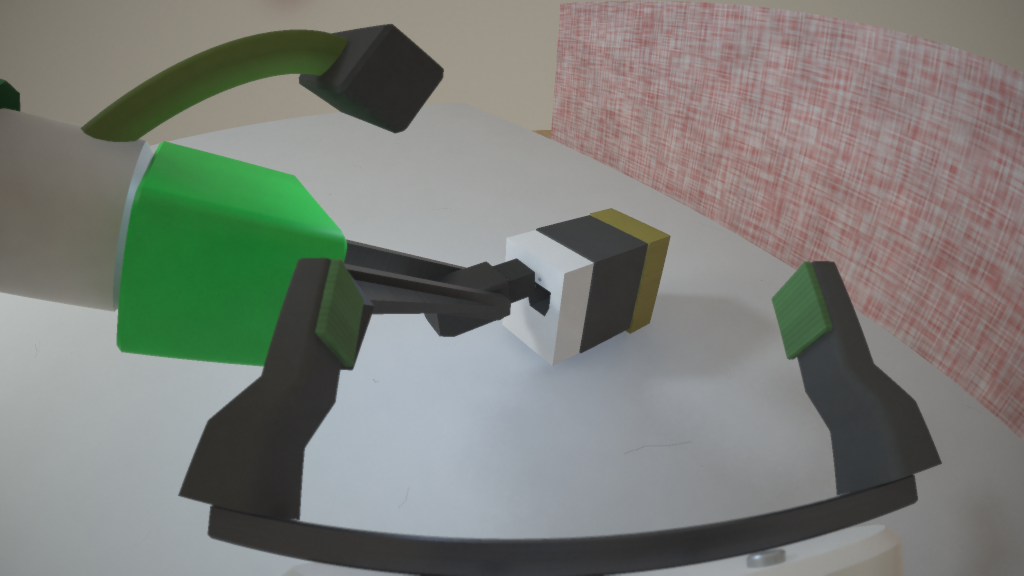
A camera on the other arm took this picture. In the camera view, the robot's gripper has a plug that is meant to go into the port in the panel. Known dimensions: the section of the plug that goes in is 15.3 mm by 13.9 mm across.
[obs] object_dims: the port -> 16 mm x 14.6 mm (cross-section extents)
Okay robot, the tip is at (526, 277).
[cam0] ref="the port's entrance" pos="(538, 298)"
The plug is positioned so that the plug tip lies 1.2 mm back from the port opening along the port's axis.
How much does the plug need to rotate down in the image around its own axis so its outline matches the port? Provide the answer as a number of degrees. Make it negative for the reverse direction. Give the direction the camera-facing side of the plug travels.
1
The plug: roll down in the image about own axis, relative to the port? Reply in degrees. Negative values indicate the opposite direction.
-1
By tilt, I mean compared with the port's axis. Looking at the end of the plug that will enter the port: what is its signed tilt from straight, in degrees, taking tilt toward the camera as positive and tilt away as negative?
7°
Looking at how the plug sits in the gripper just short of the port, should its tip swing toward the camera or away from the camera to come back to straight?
Its tip should swing 7° away from the camera.
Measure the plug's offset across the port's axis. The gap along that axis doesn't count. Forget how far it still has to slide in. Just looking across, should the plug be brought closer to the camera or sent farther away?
closer
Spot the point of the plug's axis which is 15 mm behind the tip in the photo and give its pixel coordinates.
(498, 287)
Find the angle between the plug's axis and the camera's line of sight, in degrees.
63
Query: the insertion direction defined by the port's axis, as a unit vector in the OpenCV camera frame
[0.80, -0.28, 0.53]
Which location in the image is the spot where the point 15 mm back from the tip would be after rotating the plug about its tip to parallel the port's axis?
(500, 286)
